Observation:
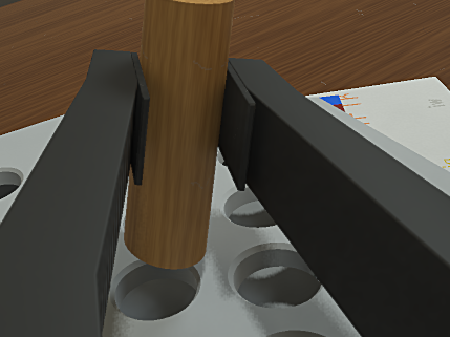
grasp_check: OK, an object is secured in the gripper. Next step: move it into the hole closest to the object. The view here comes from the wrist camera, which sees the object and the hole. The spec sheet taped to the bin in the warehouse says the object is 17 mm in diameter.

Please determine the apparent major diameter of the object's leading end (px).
83
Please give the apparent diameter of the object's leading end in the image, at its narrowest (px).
49
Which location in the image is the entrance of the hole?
x=154, y=285
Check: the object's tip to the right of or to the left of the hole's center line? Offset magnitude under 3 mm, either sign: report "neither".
Right
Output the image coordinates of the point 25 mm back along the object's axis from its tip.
x=176, y=129
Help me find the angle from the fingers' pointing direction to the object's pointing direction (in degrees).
90
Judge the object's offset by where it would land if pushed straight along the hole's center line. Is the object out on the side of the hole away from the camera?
Yes
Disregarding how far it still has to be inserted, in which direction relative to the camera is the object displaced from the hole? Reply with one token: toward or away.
away
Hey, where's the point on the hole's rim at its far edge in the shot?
x=149, y=259
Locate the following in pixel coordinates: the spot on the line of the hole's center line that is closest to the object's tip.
x=146, y=251
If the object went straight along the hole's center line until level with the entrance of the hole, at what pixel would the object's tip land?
x=172, y=276
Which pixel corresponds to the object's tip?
x=164, y=241
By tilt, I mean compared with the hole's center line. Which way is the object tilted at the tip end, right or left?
Left
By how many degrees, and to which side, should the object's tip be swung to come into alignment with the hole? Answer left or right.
17 degrees, right
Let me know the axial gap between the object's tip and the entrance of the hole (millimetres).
8
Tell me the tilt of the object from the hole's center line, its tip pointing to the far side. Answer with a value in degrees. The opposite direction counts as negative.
1
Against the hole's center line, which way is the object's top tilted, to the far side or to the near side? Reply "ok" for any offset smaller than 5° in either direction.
ok
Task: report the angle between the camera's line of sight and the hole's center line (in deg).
53
